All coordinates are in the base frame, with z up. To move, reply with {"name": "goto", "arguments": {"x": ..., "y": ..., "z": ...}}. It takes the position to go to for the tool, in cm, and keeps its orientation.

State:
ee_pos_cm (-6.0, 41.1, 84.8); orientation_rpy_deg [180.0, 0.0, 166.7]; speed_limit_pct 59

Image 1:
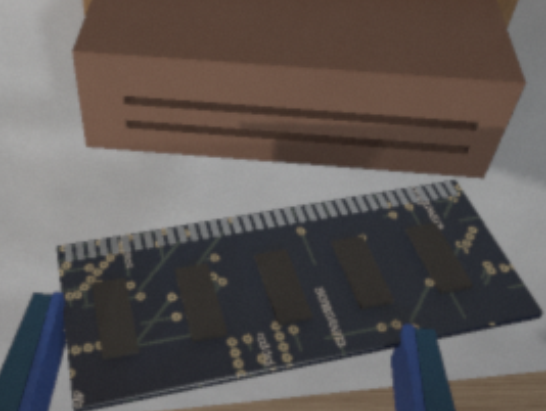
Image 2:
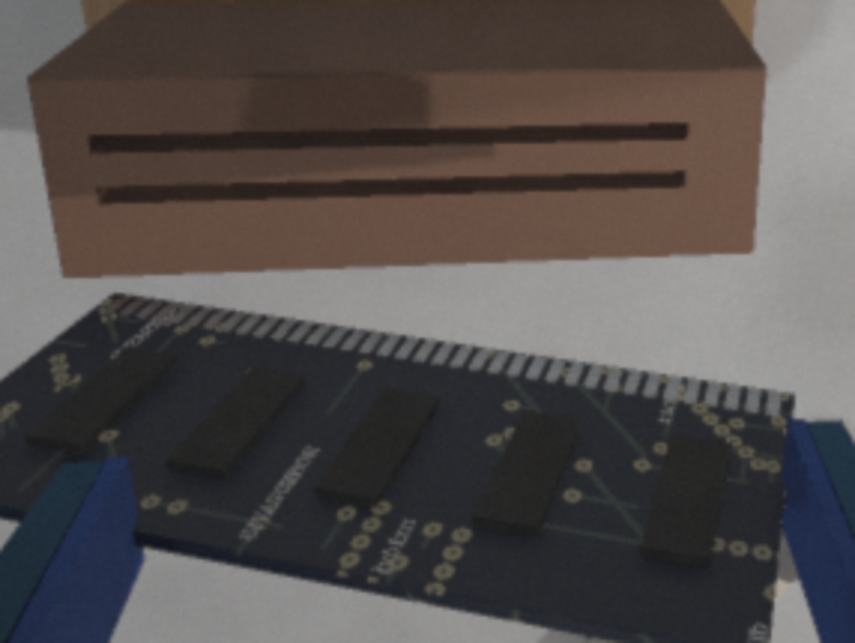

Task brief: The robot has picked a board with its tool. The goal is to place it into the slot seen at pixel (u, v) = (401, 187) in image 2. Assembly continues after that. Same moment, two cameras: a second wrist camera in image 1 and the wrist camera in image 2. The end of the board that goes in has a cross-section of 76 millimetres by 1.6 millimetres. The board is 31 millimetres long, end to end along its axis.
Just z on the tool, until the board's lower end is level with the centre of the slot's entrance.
{"name": "goto", "arguments": {"x": -6.0, "y": 41.1, "z": 81.6}}
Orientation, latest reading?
[180.0, 0.0, 166.7]
